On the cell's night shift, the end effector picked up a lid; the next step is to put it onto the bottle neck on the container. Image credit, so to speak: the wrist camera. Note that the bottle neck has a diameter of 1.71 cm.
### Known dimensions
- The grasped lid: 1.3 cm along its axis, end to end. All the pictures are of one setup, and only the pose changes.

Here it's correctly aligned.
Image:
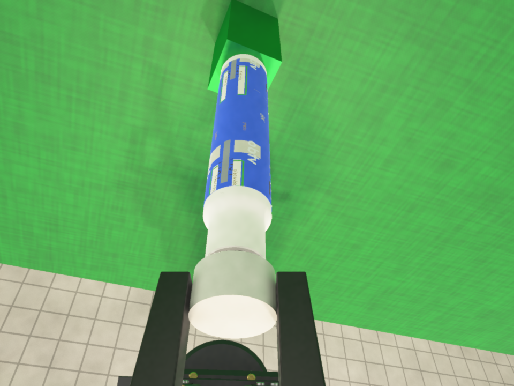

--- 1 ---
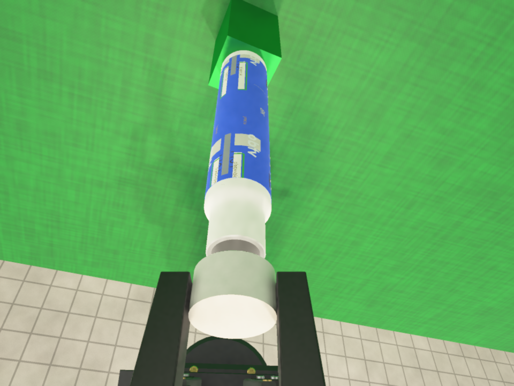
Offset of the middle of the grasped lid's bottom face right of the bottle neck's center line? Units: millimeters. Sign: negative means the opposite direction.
0.0
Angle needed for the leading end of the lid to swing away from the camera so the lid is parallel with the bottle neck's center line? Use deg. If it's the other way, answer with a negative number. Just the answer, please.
0
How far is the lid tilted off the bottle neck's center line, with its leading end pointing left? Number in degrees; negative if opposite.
0
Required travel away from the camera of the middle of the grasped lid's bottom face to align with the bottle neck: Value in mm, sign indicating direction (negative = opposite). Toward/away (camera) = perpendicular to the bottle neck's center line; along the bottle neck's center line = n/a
-0.1
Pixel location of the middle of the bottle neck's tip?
(235, 254)

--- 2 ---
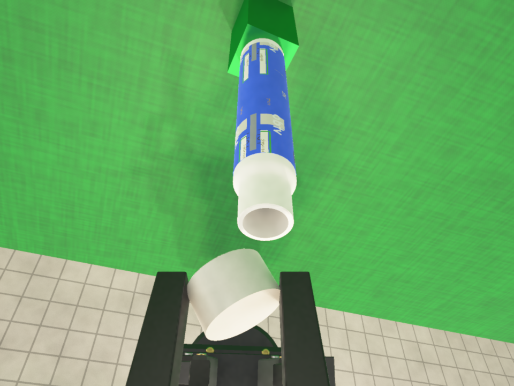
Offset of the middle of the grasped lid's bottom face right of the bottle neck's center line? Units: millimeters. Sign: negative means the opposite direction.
-11.6
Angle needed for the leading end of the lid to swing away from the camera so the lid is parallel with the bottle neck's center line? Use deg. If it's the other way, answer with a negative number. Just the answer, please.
6
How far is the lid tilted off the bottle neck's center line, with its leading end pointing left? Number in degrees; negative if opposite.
28
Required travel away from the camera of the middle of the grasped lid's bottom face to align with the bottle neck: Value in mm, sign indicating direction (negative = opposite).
-0.5
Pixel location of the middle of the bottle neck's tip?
(265, 223)
